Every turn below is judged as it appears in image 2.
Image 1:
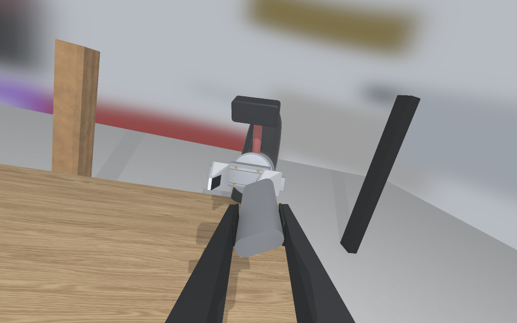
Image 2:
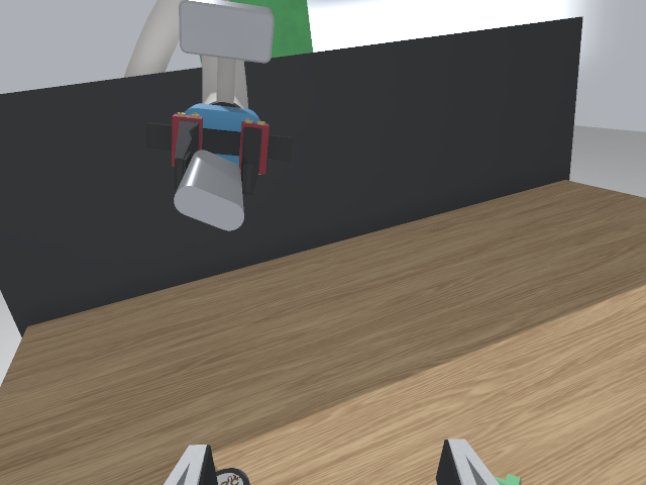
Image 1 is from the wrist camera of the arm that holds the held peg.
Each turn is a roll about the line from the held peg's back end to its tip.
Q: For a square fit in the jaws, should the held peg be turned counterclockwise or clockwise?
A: Counterclockwise
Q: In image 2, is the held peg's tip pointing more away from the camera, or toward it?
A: Toward
